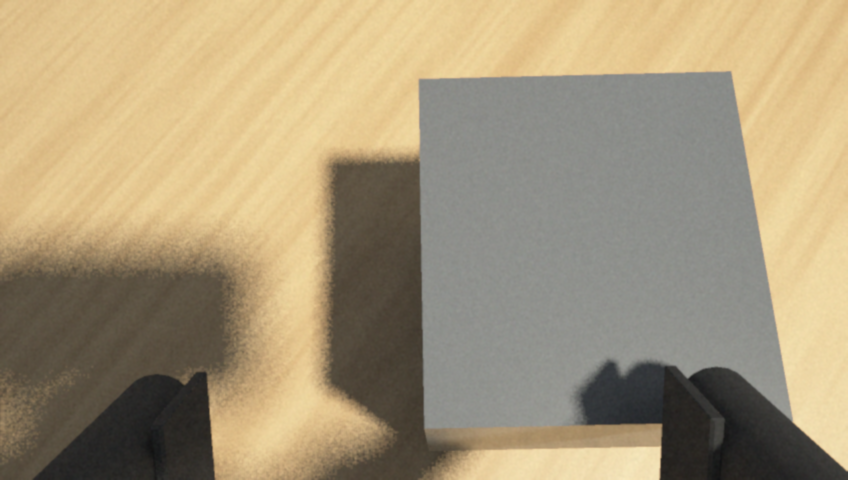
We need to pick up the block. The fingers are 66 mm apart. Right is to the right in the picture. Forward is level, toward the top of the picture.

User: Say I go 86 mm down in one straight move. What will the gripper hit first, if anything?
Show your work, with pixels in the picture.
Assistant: Path of the gripper's tip: (435, 436) to (436, 458)
Height above the table: 82 mm to -5 mm
After 10 mm, a finger hits the block at (645, 422).
Answer: The block
